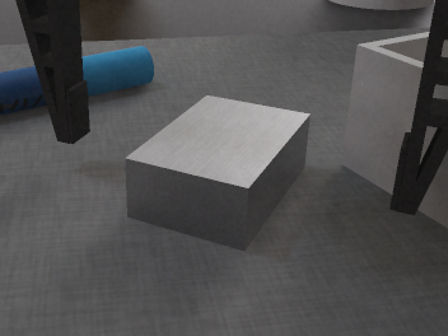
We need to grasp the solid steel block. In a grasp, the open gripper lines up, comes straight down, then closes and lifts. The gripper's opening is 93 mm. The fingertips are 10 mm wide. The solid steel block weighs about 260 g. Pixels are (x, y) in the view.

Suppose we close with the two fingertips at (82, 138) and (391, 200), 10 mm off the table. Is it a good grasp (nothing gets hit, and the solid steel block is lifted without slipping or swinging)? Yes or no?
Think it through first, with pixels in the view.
Way in: clear.
The fingers overlap it by 8 mm from their tips.
Width at the pads: 34 mm
Once gripped, the pads press on it head-on.
Weight: about 260 g
Center of mass: (223, 163), 4 mm horizontally from the middle of where it's gripped
The pads can hold that.
Answer: Yes
